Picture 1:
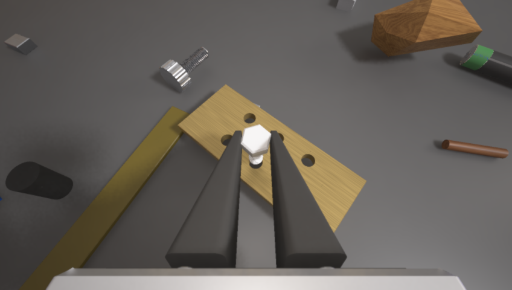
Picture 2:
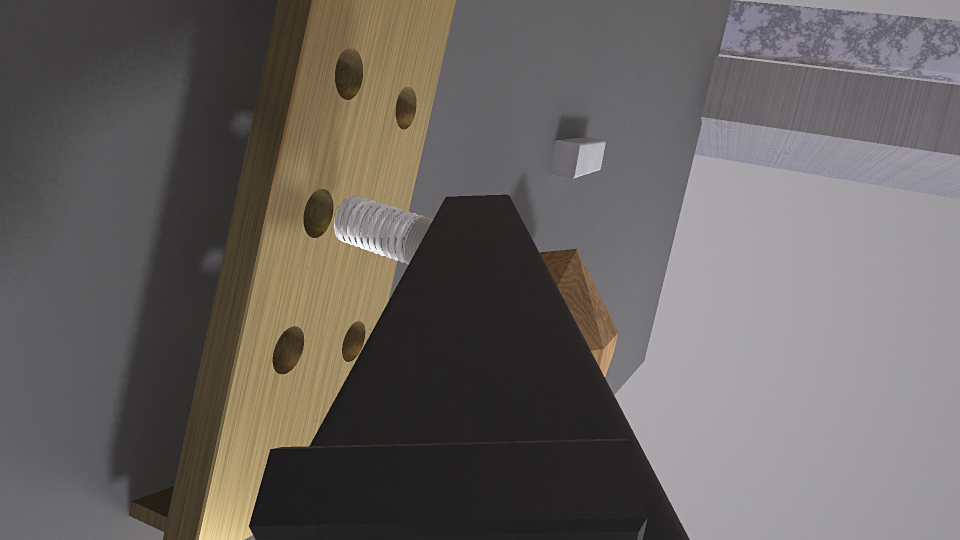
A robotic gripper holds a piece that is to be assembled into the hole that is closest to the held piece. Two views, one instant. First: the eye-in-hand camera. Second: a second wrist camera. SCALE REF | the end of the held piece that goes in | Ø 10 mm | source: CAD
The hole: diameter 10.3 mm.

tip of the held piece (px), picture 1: (255, 157)
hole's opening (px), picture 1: (255, 162)
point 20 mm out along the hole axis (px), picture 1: (255, 150)
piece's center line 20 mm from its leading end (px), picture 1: (255, 148)
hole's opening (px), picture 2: (318, 213)
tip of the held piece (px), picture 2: (348, 218)
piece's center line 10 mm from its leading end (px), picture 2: (388, 231)
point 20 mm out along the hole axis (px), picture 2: (405, 234)
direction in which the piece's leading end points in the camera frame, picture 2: [-0.87, -0.29, 0.39]
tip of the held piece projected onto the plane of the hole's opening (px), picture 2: (321, 211)
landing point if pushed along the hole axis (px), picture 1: (255, 161)

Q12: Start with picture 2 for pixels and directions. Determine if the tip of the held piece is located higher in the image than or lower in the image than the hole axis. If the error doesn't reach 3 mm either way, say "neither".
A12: neither

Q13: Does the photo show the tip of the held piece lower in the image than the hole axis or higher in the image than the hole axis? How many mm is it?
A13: 0 mm

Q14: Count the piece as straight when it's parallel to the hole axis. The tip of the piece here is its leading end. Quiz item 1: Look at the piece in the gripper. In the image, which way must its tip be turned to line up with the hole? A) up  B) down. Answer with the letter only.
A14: B

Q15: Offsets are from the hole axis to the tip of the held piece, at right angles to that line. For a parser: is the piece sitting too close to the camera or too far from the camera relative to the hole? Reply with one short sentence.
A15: It is too far from the camera.

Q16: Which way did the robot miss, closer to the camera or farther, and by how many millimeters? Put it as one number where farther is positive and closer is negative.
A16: +1 mm

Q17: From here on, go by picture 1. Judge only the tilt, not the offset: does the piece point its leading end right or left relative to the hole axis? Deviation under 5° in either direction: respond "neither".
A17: neither

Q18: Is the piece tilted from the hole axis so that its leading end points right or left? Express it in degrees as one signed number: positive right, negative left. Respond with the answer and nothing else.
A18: 0
